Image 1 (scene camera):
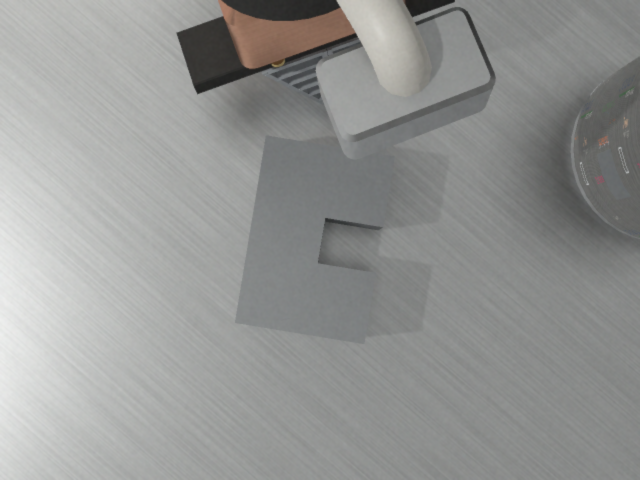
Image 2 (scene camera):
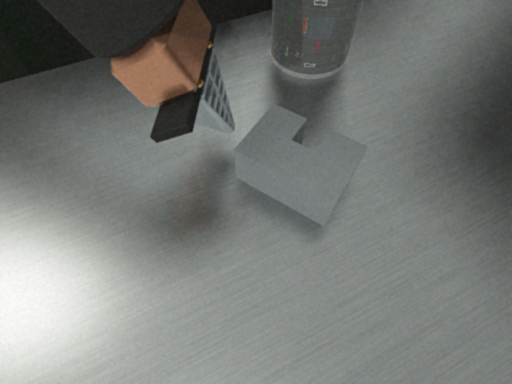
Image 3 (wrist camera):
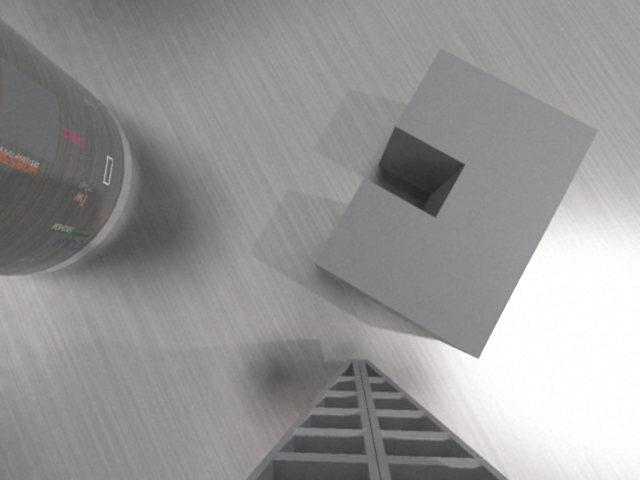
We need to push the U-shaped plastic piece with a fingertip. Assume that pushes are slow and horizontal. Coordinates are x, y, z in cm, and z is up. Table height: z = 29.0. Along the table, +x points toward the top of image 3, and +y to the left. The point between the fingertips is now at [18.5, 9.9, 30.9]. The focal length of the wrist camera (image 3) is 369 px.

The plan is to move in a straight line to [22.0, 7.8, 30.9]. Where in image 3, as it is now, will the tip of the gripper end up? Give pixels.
[424, 248]

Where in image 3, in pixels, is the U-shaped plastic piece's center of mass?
[444, 211]

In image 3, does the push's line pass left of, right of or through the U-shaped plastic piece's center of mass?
Through it

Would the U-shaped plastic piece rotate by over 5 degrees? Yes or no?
No
